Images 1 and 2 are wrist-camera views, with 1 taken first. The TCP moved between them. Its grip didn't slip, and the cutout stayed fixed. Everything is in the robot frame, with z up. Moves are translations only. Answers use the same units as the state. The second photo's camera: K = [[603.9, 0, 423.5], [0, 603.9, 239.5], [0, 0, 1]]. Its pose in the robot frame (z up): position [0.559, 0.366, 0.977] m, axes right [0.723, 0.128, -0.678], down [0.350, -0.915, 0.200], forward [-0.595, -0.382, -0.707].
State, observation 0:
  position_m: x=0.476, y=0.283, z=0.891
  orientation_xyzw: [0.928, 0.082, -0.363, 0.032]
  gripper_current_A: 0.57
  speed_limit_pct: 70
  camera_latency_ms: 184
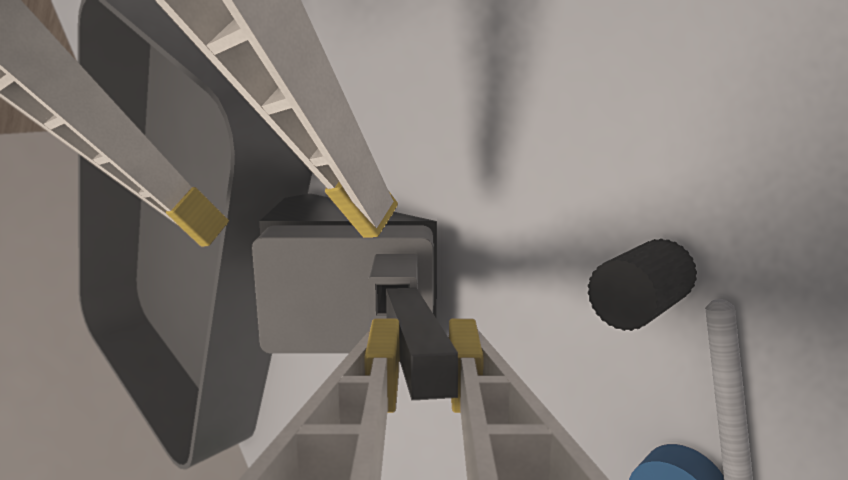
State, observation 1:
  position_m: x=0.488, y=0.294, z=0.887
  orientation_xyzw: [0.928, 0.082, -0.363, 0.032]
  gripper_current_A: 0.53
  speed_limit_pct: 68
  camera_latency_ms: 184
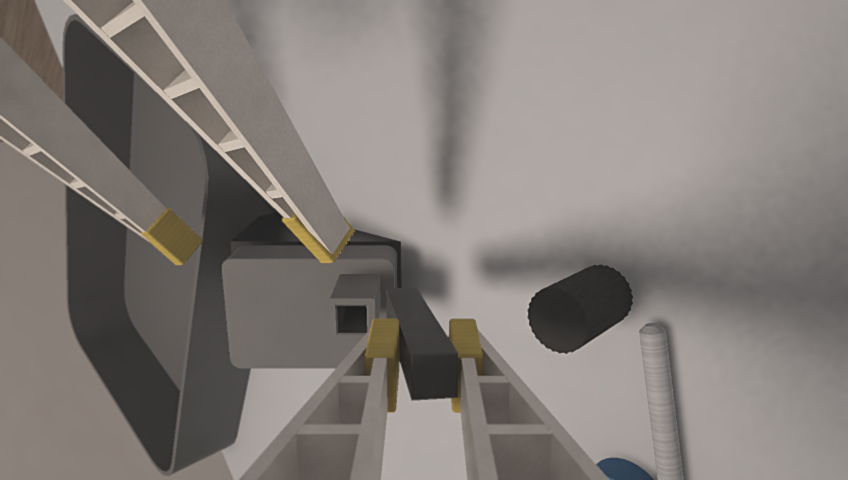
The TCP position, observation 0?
x=0.476, y=0.283, z=0.891
